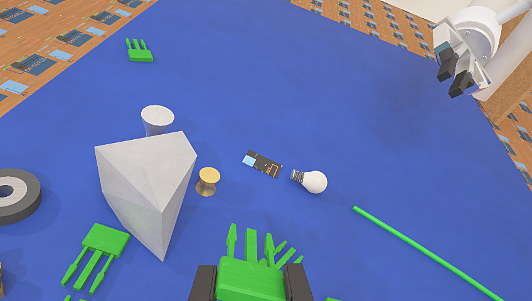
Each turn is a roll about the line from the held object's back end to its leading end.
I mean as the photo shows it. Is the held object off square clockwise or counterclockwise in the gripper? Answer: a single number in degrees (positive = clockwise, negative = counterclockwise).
+18
